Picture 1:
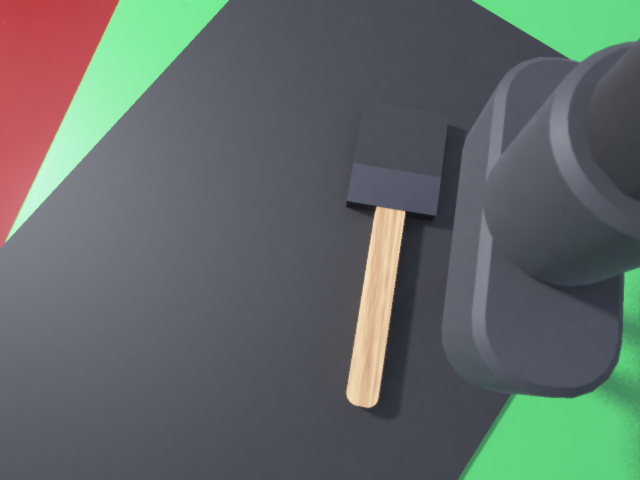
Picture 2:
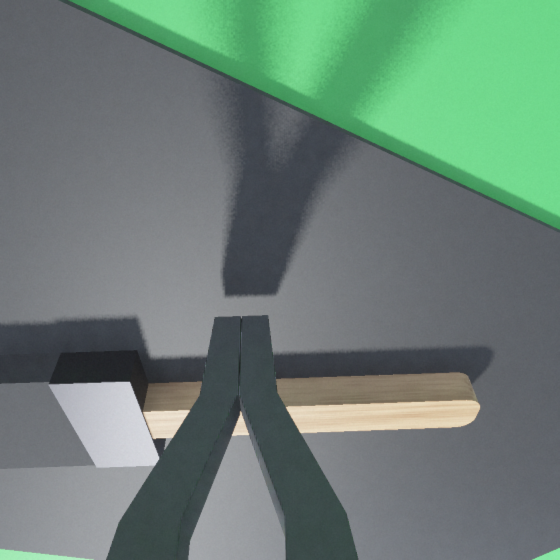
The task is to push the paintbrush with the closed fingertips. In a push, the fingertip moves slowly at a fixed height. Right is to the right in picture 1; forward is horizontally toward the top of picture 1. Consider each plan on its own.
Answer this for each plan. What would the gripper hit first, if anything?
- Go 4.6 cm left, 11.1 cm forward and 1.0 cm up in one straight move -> The paintbrush
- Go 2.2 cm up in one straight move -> Nothing
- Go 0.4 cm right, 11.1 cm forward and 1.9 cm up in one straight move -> Nothing
